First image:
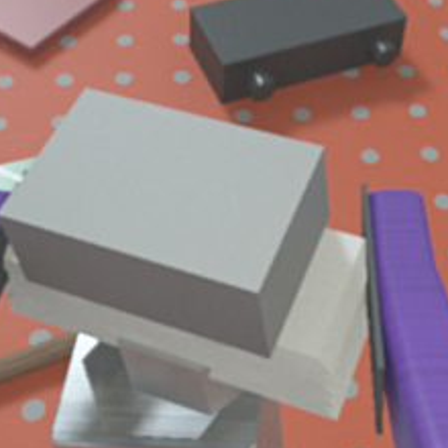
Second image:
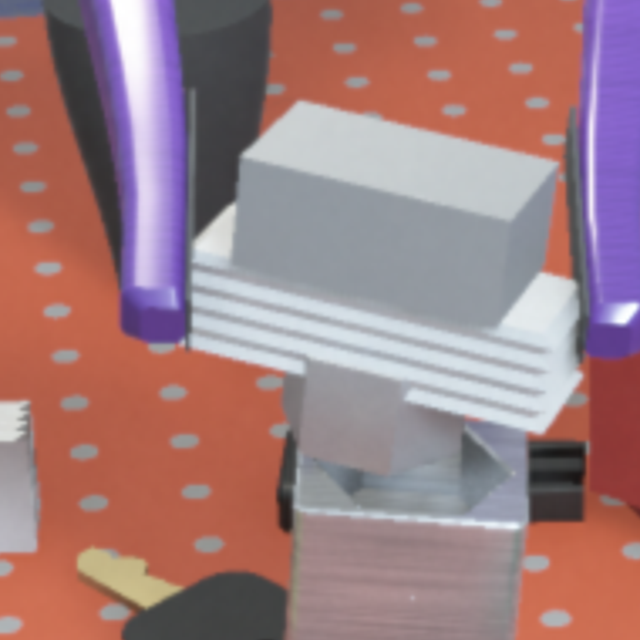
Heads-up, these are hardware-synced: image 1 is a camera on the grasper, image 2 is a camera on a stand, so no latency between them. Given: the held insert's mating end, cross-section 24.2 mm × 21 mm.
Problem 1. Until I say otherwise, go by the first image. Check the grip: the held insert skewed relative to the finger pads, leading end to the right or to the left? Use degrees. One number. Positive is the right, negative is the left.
3.6

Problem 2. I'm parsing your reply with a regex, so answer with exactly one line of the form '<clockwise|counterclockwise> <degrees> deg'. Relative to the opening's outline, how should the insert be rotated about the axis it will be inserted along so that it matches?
counterclockwise 16.8 deg

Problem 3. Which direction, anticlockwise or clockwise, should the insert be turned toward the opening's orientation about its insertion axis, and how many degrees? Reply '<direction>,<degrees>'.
anticlockwise,16.8

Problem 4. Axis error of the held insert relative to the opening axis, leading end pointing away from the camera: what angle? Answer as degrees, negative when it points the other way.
3.3

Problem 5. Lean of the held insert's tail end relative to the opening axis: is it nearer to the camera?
yes

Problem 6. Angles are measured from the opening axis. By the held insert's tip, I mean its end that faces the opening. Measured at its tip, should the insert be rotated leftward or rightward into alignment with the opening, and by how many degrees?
Leftward, 3.3°

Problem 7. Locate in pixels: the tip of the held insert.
(204, 341)

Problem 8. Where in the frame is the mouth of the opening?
(167, 364)

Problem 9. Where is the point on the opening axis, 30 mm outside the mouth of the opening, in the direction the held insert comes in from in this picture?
(142, 234)

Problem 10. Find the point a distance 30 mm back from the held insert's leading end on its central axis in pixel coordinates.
(173, 220)

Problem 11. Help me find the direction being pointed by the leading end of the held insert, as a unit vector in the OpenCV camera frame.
[0.07, 0.75, 0.65]

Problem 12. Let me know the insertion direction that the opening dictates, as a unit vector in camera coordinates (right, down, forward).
[0.03, 0.80, 0.60]

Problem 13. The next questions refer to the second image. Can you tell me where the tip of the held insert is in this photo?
(369, 434)

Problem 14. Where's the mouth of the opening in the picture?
(413, 464)

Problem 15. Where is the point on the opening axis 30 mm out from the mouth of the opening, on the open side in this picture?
(431, 260)

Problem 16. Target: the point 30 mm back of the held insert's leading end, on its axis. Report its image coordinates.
(395, 221)

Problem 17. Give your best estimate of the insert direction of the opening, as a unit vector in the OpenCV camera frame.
[-0.13, 0.84, 0.53]

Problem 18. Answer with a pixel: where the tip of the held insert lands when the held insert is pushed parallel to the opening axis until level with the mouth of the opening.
(367, 465)

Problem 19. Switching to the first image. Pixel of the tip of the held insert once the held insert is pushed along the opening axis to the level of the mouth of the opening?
(207, 359)
